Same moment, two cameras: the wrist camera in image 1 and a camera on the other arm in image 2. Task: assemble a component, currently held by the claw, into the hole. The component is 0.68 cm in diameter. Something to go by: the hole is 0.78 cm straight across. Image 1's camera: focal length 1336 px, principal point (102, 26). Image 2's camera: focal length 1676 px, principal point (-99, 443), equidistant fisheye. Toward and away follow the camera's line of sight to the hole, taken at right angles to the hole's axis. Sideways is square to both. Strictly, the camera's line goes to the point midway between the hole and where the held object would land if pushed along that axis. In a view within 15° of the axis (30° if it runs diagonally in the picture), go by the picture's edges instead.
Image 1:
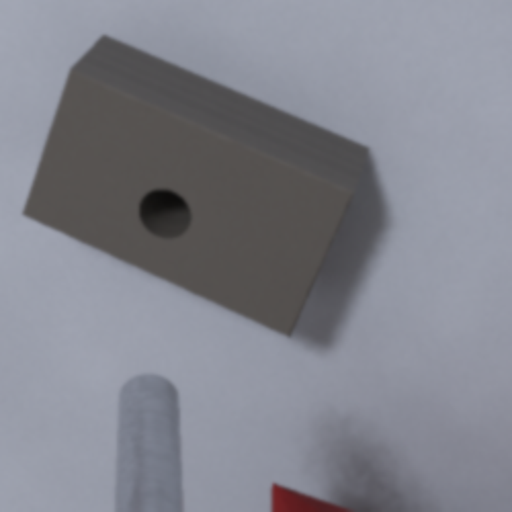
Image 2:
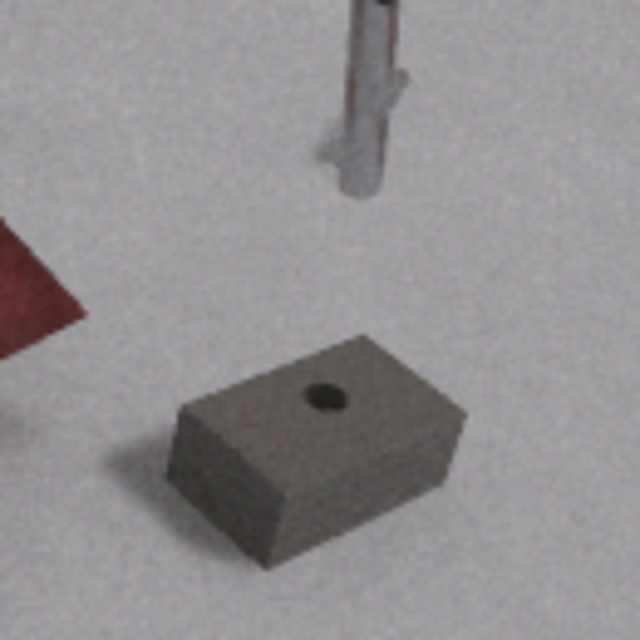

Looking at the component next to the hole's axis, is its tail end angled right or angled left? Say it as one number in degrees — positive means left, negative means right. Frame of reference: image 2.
+6
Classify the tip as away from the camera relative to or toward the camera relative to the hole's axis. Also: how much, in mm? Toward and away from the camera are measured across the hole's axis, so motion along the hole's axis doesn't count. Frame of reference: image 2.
Toward, 10.1 mm
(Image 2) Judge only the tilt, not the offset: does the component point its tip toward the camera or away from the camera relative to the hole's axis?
Away
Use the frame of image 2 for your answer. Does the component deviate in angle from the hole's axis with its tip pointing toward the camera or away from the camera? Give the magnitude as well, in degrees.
Away, 15°
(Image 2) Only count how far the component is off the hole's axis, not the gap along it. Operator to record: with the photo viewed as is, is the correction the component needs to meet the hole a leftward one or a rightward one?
Rightward
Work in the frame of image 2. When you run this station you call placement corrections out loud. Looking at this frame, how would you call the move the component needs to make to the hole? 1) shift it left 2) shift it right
2
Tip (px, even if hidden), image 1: (148, 395)
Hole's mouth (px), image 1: (164, 214)
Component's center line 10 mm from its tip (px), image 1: (148, 451)
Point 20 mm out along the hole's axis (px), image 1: (123, 280)
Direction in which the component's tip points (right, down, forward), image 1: [0.03, -0.33, 0.94]
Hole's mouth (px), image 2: (325, 397)
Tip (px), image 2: (359, 188)
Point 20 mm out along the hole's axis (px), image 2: (351, 296)
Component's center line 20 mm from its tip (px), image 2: (369, 81)
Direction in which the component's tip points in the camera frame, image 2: [0.12, 0.62, 0.78]
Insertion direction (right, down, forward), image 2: [-0.06, 0.77, 0.63]
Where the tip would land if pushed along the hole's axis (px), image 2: (299, 428)
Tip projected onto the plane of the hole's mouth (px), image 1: (236, 219)
